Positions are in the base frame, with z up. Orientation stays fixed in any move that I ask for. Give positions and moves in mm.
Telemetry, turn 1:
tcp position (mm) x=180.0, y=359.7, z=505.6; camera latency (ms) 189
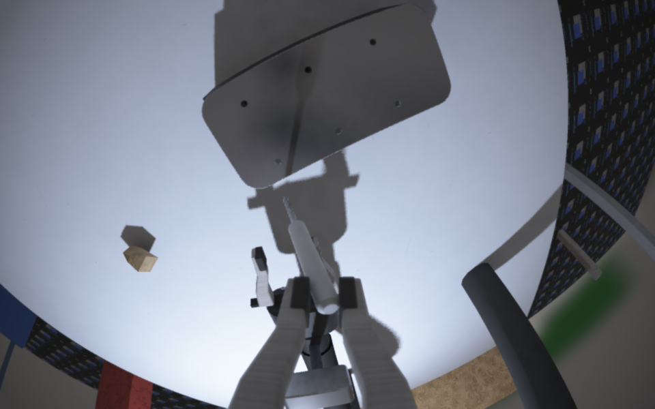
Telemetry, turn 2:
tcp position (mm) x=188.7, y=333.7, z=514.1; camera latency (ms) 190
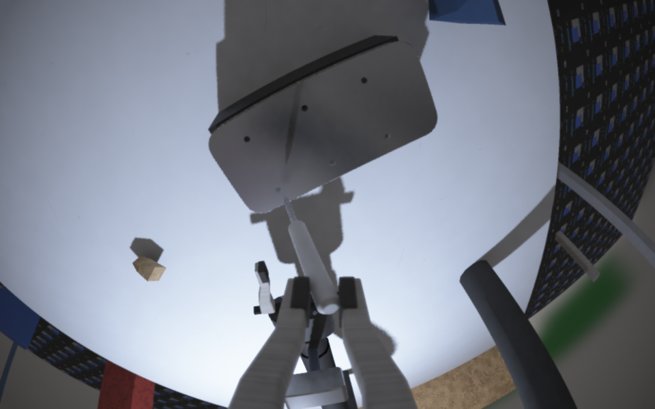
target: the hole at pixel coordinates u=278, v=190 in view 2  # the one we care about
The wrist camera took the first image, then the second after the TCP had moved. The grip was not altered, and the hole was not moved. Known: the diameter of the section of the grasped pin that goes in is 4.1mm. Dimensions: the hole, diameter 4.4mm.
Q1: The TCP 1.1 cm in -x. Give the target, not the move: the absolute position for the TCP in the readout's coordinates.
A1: x=177.7, y=333.7, z=514.1
